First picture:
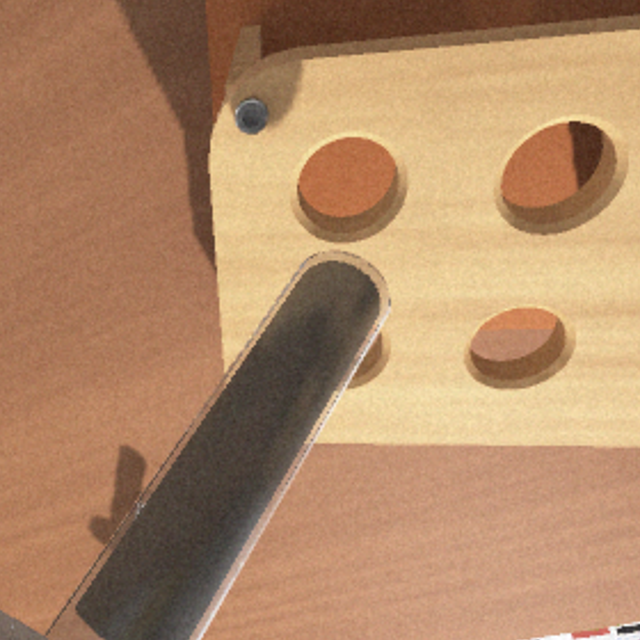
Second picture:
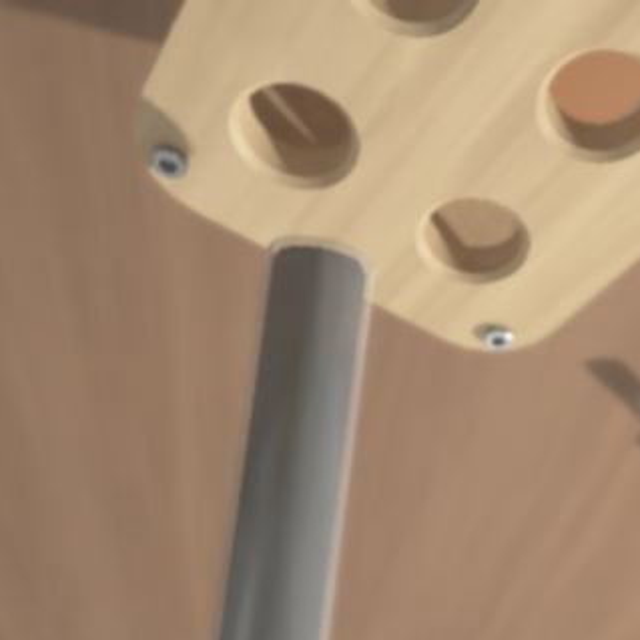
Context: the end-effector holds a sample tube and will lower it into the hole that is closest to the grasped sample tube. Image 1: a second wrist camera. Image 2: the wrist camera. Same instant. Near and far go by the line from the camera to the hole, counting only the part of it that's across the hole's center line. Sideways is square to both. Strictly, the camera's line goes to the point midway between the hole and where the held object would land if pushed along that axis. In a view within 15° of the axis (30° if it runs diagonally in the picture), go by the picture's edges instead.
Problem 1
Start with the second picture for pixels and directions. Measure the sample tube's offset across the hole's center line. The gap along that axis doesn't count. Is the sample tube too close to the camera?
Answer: No.
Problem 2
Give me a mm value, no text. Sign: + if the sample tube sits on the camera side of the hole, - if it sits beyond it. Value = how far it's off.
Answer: -2
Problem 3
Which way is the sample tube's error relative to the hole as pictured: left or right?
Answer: Right
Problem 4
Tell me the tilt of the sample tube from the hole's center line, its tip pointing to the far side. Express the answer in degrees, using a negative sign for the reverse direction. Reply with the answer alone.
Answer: -28
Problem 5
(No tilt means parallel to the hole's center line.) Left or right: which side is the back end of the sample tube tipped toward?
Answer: Right
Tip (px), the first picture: (345,287)
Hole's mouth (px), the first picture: (347,190)
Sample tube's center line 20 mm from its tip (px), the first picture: (265,412)
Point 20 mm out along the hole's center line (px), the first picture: (357,267)
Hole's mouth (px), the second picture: (295,137)
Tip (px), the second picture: (321,253)
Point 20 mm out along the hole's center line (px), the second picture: (263,265)
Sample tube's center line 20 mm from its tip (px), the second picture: (296,439)
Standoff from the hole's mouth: 14 mm
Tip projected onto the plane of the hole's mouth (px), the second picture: (338,168)
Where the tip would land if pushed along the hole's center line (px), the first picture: (340,233)
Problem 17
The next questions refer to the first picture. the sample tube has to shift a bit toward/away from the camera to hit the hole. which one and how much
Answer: toward, 6 mm
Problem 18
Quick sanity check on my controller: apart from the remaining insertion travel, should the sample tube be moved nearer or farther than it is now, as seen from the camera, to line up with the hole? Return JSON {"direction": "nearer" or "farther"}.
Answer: {"direction": "nearer"}
